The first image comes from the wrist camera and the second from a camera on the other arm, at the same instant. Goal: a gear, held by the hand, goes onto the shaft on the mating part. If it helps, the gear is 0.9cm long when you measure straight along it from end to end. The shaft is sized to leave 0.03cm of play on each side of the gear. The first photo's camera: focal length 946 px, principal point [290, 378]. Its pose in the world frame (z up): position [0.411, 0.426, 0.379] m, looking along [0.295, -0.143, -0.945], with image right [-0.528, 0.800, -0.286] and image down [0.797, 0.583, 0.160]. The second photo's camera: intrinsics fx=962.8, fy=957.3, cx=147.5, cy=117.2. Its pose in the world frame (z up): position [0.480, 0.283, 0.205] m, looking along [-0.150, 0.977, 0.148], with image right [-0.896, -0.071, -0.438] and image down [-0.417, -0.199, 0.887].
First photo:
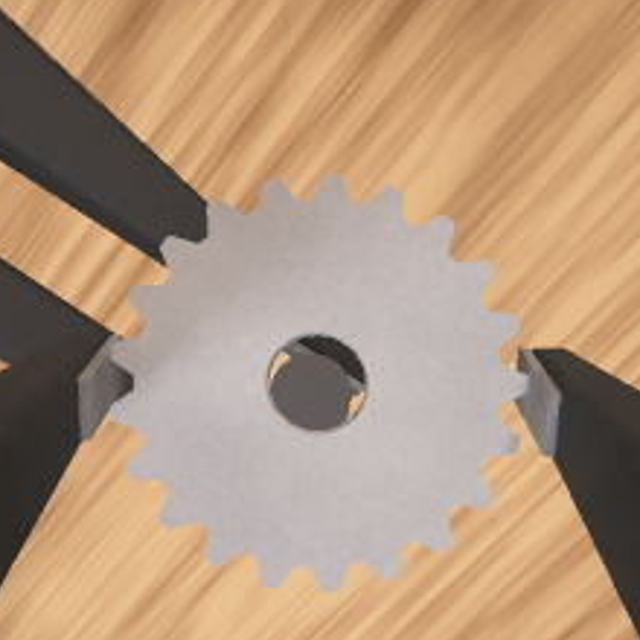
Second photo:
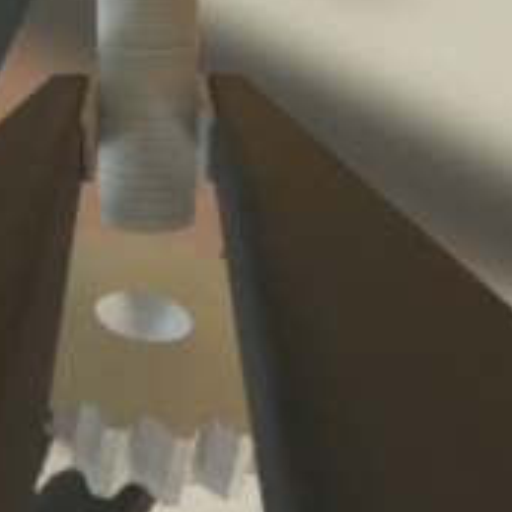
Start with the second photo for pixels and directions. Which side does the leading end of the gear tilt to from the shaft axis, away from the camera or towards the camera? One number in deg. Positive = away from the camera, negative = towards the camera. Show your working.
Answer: Leading end at [143, 315]
10 mm back along its center line: [131, 375]
If it were straight, that would be at [143, 380]
The difference has a component of 3.2 px away from the camera
At about 3.21 px/mm, that's 3.2 / 3.21 = 1.0 mm
Its tail end leans asin(1.0 / 10) = 6° that way, so its leading end points towards the camera
Final answer: -6

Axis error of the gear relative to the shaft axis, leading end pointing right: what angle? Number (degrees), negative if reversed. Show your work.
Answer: Leading end at [143, 315]
10 mm back along its center line: [131, 375]
If it were straight, that would be at [143, 380]
The difference has a component of 12.3 px left
At about 6.94 px/mm, that's 12.3 / 6.94 = 1.8 mm
Its tail end leans asin(1.8 / 10) = 10° that way, so its leading end points right
Final answer: 10

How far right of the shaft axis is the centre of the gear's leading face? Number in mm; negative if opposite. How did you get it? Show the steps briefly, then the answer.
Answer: Leading end at [143, 315], shaft at [147, 218]
Gap along the axis ≈ 14.9 mm
Pushed straight on, it lands at [143, 214]
Its miss has a component of 4.2 px left
Scale that way ≈ 7.27 px/mm
Offset = 4.2 / 7.27 = 0.6 mm
Final answer: -0.6
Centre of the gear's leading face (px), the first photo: [317, 383]
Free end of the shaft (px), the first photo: [310, 393]
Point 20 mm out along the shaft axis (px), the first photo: [309, 366]
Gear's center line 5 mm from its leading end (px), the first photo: [317, 383]
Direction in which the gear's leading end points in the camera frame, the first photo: [0.04, 0.00, 1.00]
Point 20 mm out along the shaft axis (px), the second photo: [147, 353]
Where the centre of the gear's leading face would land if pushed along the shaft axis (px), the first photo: [317, 402]
